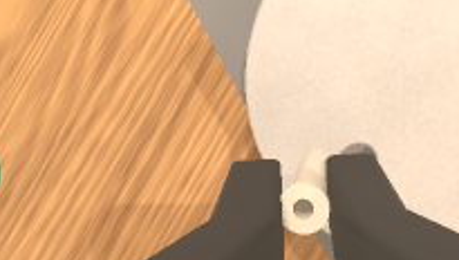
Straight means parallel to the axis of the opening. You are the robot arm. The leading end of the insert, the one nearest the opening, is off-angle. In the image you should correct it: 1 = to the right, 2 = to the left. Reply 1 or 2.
2
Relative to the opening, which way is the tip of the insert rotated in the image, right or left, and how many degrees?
Right, 5.9 degrees
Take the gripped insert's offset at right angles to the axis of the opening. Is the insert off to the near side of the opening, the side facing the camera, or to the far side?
near
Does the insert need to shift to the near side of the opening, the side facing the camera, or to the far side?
far
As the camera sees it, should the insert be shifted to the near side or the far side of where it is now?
the far side
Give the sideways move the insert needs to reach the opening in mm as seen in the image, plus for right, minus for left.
+9 mm
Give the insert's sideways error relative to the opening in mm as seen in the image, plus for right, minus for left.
-9 mm
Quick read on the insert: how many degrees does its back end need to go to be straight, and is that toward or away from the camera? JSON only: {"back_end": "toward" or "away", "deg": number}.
{"back_end": "away", "deg": 5.1}
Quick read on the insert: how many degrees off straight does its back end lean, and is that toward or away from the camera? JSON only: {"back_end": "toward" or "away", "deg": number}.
{"back_end": "toward", "deg": 5.1}
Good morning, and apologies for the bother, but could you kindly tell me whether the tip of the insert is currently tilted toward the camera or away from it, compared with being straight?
Away
